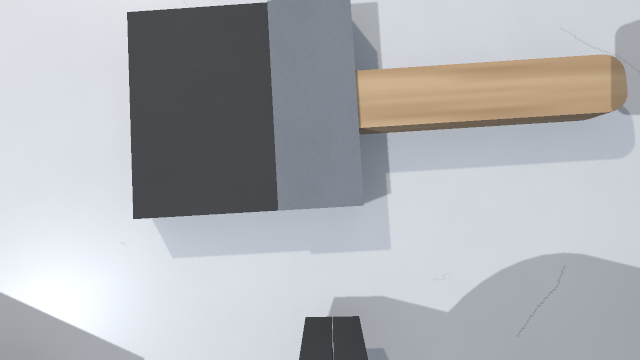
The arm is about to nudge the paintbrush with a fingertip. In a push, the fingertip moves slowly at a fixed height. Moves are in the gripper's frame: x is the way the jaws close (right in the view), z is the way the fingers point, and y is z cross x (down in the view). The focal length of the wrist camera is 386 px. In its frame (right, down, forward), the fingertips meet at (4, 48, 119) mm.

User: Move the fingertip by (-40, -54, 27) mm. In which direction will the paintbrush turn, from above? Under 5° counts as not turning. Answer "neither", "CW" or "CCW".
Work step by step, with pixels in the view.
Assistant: The push goes from (332, 335) to (203, 144).
In the view, it goes mostly up.
The center of mass is at (319, 106).
The push's line passes left of the center of mass.
Pushing up, left of the center of mass, turns it clockwise.
Answer: CW
